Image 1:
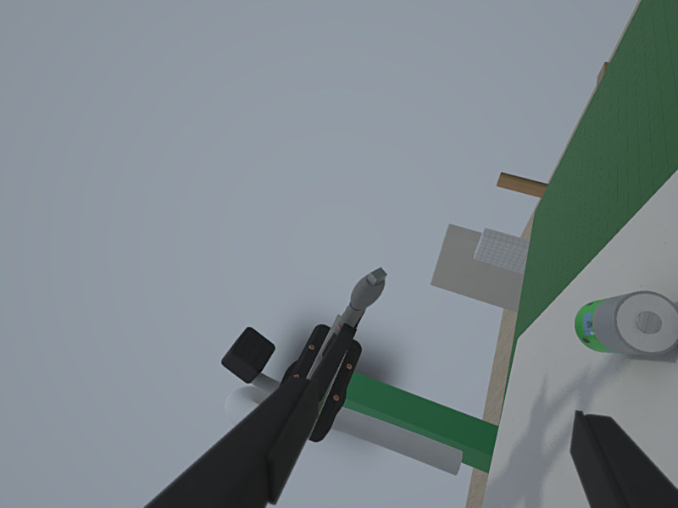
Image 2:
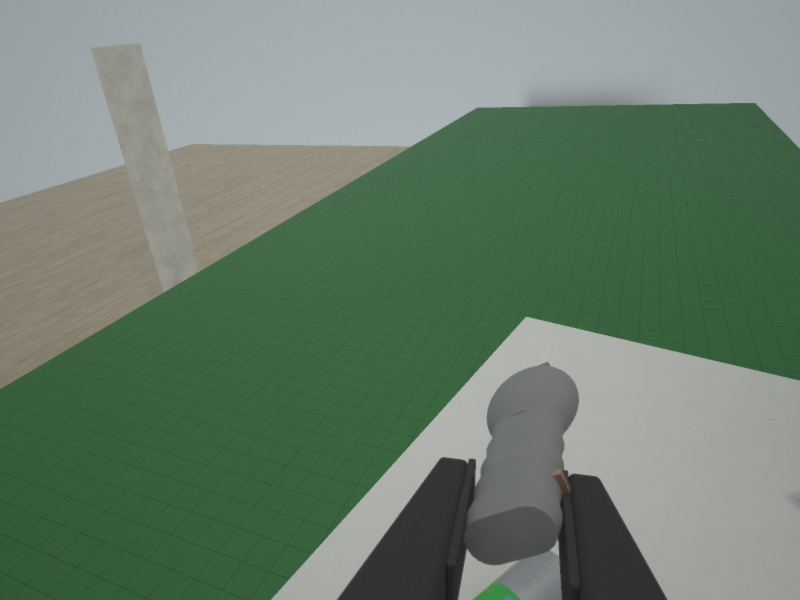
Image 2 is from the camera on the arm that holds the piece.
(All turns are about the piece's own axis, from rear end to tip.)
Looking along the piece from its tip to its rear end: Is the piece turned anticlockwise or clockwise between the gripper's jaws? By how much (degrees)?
Clockwise, 29 degrees

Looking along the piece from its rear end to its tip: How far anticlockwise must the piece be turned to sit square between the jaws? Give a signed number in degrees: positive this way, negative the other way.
-29

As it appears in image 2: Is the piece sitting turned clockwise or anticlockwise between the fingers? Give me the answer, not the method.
Anticlockwise

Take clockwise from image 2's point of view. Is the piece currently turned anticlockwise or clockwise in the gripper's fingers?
Anticlockwise

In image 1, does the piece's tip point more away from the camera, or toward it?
Toward
